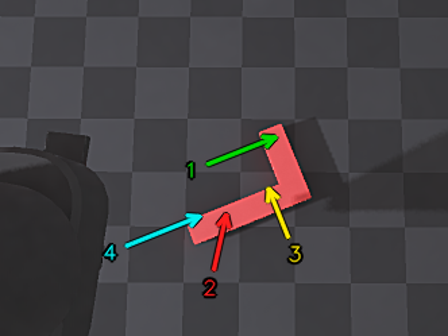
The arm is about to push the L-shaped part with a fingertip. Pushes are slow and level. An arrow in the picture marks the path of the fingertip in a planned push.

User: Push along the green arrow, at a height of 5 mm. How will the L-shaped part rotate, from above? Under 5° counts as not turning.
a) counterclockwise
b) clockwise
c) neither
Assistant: b
